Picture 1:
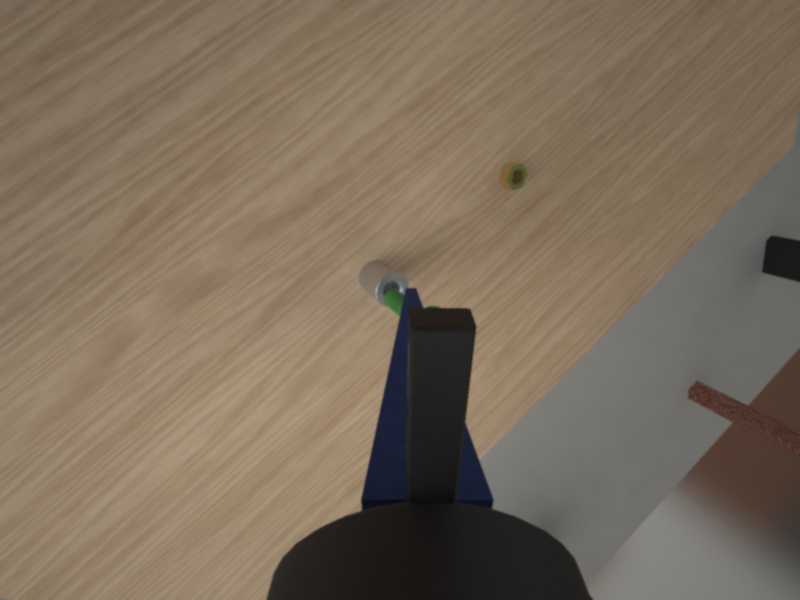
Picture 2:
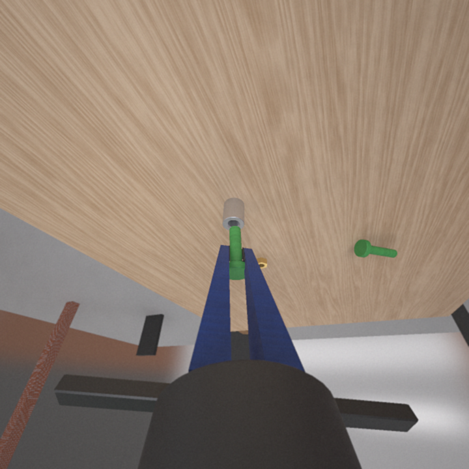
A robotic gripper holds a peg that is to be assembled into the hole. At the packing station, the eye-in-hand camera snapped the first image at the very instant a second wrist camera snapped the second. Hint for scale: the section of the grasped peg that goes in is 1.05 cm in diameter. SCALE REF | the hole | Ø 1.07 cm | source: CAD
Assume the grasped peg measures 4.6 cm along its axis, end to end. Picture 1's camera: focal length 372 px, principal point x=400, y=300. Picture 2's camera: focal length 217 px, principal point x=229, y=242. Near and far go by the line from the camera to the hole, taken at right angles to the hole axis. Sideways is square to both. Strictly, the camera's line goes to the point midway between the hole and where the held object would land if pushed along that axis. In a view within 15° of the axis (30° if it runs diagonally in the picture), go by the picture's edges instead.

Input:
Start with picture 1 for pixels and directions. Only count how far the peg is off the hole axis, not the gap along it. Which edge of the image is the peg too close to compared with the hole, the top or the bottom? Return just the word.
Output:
bottom
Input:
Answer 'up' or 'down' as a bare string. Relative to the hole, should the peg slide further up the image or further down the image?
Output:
up
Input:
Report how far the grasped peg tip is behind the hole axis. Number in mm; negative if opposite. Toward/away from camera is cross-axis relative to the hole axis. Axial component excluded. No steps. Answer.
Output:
-4.7
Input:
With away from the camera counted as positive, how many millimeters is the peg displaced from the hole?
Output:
-4.7 mm
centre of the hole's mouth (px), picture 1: x=392, y=290
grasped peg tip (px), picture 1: x=392, y=297
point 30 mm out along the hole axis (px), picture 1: x=419, y=311
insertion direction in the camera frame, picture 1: [-0.47, -0.37, 0.80]
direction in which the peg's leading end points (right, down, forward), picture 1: [-0.43, -0.34, 0.84]
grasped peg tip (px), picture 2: x=235, y=229
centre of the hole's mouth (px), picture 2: x=233, y=224
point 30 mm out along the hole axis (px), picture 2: x=232, y=250
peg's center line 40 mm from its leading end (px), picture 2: x=236, y=267
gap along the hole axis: 10.6 mm
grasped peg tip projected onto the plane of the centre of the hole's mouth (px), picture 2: x=235, y=220
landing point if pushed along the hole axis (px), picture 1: x=384, y=291
